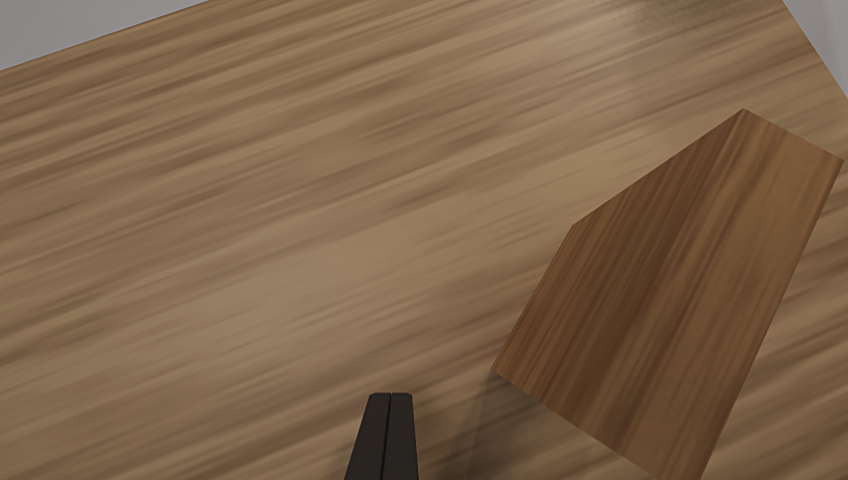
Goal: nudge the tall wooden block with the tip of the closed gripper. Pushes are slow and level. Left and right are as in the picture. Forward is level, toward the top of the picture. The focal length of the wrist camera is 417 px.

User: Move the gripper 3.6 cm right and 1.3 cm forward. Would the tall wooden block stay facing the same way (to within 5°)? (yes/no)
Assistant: no

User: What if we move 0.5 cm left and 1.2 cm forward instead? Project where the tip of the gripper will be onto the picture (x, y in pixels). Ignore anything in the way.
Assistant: (374, 358)

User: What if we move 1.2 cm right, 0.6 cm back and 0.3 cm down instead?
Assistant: (431, 420)
